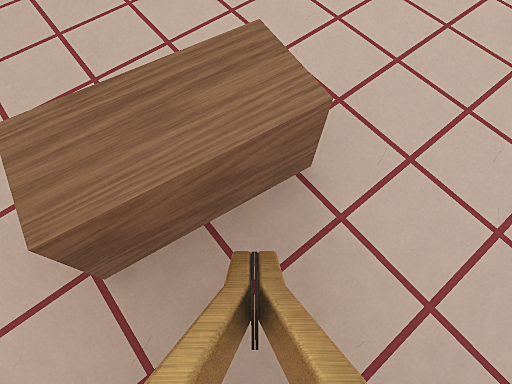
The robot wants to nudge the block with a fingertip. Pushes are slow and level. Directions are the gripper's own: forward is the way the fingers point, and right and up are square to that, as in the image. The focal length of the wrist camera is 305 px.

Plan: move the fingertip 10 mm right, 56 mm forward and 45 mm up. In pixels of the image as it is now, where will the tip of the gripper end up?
[273, 124]

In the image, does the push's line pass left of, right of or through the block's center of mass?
Right of it

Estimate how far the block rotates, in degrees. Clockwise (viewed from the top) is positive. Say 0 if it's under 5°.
-21

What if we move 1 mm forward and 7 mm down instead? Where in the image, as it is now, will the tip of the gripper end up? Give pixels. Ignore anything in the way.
[254, 280]
